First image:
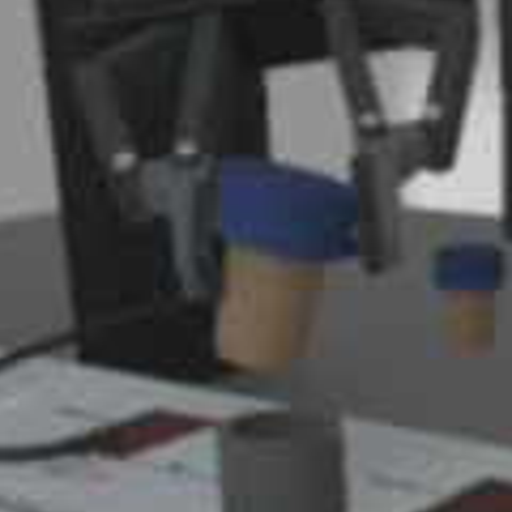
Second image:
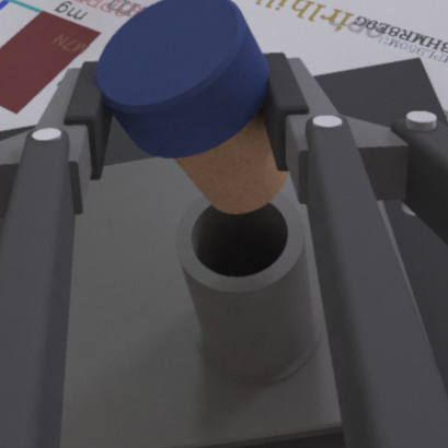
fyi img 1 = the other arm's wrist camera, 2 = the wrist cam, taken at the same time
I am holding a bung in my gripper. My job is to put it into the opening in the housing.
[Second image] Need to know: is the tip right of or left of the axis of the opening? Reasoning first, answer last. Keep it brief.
Tip at (245, 176), opening at (239, 234)
Gap along the axis ≈ 18.1 mm
Pushed straight in, it lands at (254, 222)
Its miss has a component of 16.8 px right
Scale that way ≈ 4.16 px/mm
Offset = 16.8 / 4.16 = 4.0 mm
Answer: right
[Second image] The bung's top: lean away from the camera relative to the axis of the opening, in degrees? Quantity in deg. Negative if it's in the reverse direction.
2
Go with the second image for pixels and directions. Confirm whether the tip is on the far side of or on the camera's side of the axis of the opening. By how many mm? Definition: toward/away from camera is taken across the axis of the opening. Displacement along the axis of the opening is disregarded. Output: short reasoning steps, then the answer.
The second image: tip at (245, 176), opening at (239, 234)
The first image: tip at (257, 356), opening at (279, 425)
Let g be the gap along the axis, d the offset away from the second image's camera, and s the offset to the right in the second image
s ≈ 4.0 mm
In the second image it looks 12.3 mm out along the axis: 0.57 g + 0.82 d - 0.02 s = 12.3
In the first image it looks 16.6 mm out along the axis: 0.96 g - 0.29 d = 16.6
Solving: g = 18.1 mm, d = 2.5 mm
Answer: 2.5 mm to the far side
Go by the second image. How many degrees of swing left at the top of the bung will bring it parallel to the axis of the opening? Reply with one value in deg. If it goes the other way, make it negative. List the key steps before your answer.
Tip at (245, 176)
30 mm back along its center line: (192, 89)
If it were straight, that would be at (228, 83)
The difference has a component of 37.0 px left
At about 5.01 px/mm, that's 37.0 / 5.01 = 7.4 mm
Its top leans asin(7.4 / 30) = 14° that way, so its tip points right
Answer: -14
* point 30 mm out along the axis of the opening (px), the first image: (271, 303)
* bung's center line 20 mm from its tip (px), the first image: (272, 273)
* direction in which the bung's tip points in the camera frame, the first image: [-0.24, 0.90, 0.36]
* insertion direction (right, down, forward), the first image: [0.01, 0.93, 0.37]
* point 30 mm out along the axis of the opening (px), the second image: (222, 154)
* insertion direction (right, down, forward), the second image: [0.17, 0.70, 0.70]
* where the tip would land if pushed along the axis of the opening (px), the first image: (262, 429)
